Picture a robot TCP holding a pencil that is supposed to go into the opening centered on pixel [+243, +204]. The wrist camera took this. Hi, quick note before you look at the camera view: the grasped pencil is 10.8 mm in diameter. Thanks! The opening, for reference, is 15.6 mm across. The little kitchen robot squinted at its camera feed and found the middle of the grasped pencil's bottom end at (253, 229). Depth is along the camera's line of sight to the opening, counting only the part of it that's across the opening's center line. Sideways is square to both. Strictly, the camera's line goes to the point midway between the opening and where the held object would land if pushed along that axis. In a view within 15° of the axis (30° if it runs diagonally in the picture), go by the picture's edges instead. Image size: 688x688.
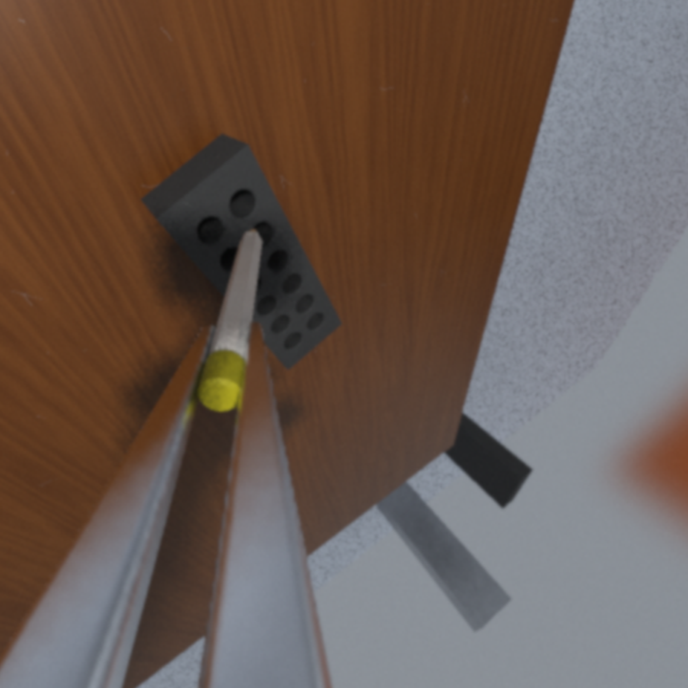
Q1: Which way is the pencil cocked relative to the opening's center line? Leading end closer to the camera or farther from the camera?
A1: Farther
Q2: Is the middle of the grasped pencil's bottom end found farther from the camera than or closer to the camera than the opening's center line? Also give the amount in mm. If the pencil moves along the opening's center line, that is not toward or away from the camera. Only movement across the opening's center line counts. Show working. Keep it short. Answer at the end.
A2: Leading end at (253, 229), opening at (243, 204)
Gap along the axis ≈ 9.9 mm
Pushed straight in, it lands at (246, 223)
Its miss has a component of 12.3 px farther from the camera
Scale that way ≈ 1.58 px/mm
Offset = 12.3 / 1.58 = 7.8 mm
Final answer: Farther, 7.8 mm
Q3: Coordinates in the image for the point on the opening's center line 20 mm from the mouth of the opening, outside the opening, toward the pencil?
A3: (260, 216)
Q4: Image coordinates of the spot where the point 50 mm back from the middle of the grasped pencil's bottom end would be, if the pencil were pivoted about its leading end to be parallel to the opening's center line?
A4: (303, 267)
